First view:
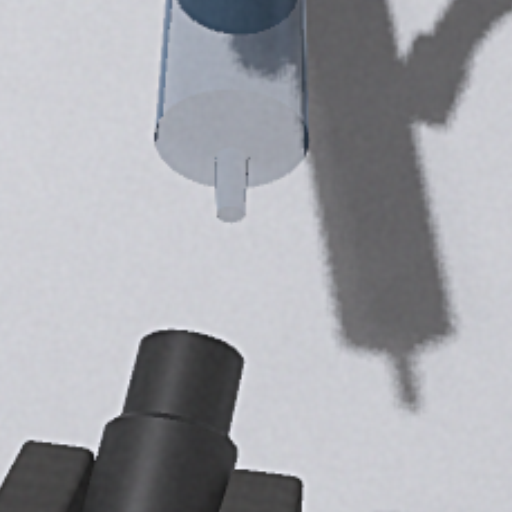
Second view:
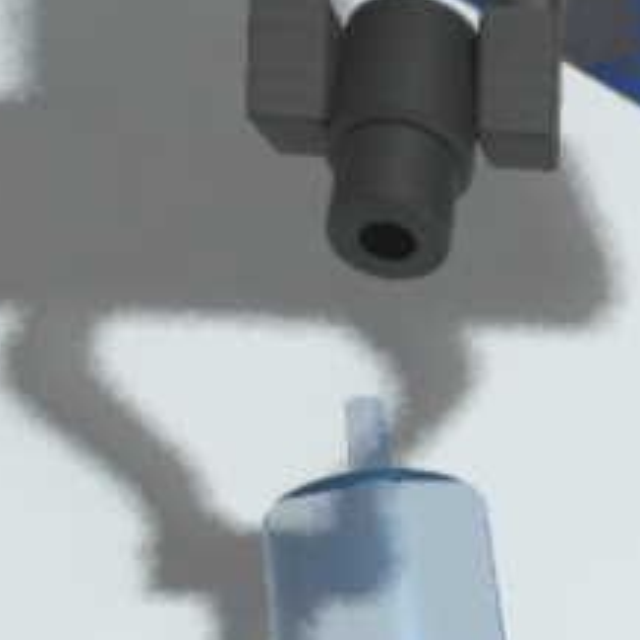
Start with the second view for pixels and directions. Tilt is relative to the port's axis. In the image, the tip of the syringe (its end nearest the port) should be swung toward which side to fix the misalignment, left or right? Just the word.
right
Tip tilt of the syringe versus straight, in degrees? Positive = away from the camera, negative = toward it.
-6°
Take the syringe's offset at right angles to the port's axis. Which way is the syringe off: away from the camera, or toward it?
away
